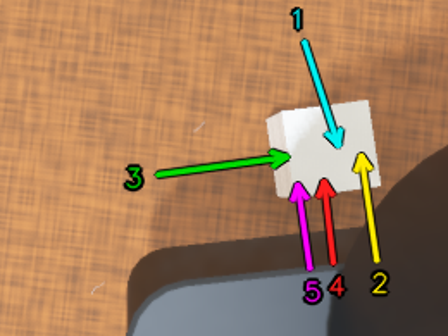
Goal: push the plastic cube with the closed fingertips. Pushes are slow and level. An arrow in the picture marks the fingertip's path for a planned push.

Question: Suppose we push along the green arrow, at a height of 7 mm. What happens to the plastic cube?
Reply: It slides along with almost no turn.
